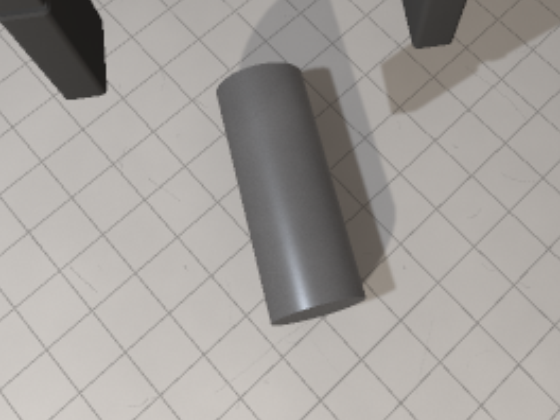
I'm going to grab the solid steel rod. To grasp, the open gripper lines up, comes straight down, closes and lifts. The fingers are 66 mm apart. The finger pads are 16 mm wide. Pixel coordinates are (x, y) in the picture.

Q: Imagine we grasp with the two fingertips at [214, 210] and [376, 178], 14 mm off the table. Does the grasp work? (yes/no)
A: yes
